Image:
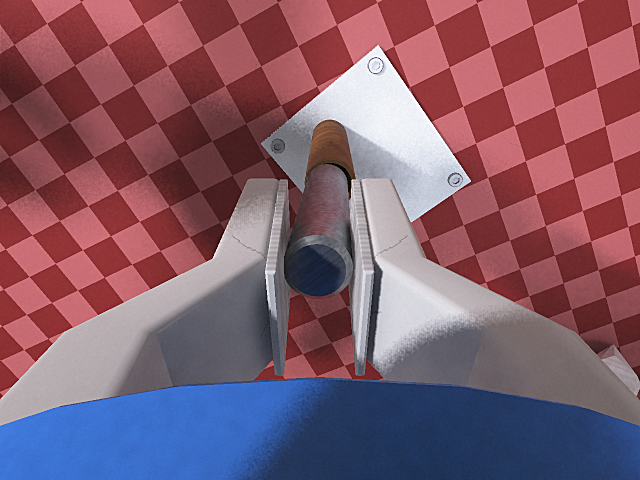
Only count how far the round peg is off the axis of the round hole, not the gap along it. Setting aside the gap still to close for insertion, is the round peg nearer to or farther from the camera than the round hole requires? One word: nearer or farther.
nearer
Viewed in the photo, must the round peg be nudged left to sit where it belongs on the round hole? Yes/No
No
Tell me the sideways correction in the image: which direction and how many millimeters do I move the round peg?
Right, 0.9 mm
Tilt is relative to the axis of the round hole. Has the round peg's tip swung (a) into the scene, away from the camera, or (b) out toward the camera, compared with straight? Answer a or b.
a
